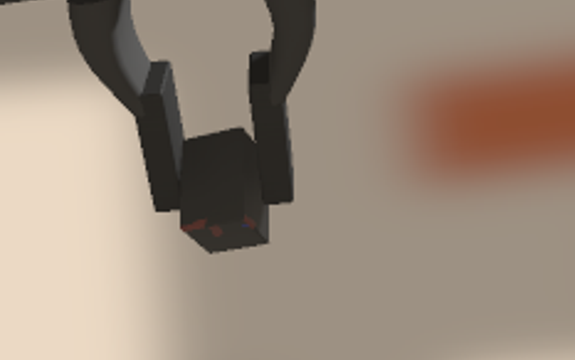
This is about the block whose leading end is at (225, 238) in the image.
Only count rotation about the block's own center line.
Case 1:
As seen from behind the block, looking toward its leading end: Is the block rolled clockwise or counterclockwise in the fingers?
Clockwise
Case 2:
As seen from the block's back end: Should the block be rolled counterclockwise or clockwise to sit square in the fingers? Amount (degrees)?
15 degrees counterclockwise
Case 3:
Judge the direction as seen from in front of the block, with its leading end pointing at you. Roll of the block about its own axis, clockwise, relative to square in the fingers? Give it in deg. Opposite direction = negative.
-15
